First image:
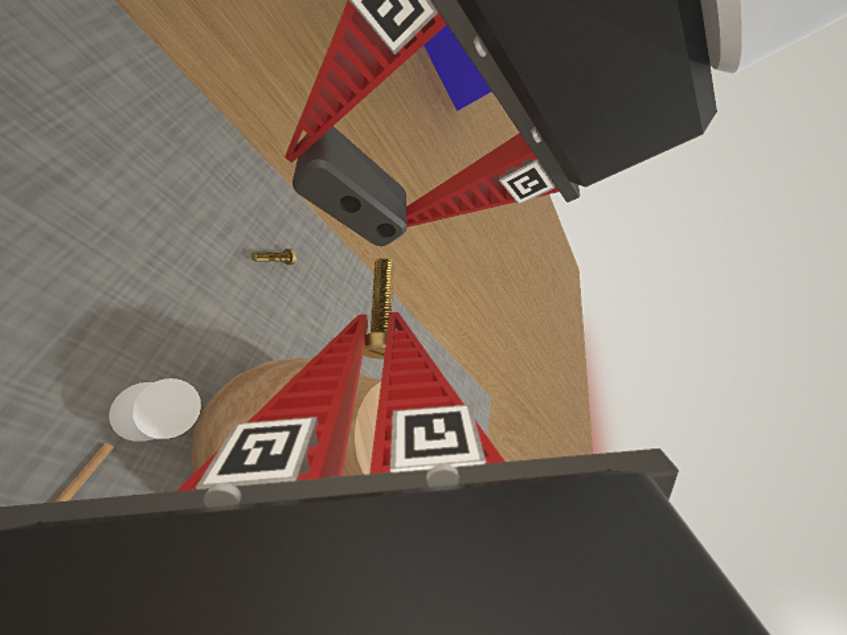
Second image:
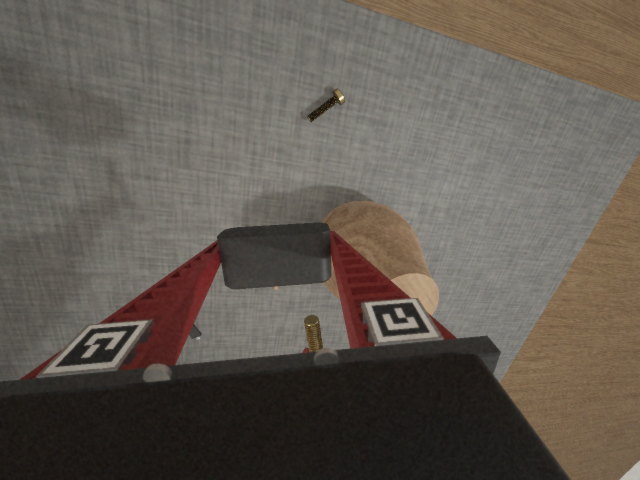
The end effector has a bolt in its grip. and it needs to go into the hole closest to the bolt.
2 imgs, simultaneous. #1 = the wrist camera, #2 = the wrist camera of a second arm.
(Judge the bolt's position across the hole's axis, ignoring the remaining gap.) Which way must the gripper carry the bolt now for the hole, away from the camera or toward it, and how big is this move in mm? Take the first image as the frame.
Away from the camera, 3.6 mm.

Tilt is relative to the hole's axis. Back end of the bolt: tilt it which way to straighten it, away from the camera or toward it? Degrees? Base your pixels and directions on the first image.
Toward the camera, 7.8°

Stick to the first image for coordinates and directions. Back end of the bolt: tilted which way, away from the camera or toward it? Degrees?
Away from the camera, 7.8°

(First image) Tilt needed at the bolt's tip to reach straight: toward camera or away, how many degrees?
Away, 7.8°

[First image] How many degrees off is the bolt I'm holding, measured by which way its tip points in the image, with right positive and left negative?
1.6°
